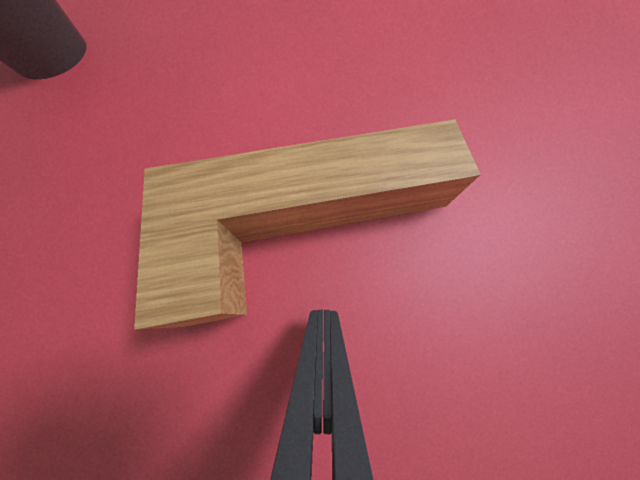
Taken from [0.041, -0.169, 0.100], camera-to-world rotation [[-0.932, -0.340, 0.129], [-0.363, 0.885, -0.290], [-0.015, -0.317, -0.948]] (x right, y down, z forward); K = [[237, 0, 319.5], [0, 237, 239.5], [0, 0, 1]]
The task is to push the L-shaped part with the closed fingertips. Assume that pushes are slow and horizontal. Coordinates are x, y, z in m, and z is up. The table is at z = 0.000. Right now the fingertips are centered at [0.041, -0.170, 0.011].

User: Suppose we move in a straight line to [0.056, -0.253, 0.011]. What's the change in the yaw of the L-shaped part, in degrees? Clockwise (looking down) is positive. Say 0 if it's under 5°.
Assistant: -32

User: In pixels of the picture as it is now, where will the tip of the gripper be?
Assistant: [356, 129]

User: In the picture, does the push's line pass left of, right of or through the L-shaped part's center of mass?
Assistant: Right of it

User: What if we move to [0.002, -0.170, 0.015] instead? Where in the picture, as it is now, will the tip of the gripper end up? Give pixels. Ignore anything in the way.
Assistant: [437, 362]

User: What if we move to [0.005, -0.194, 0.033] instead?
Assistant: [475, 280]

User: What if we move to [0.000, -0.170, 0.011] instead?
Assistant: [436, 362]

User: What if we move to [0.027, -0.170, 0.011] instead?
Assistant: [361, 331]

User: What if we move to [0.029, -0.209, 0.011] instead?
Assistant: [386, 233]
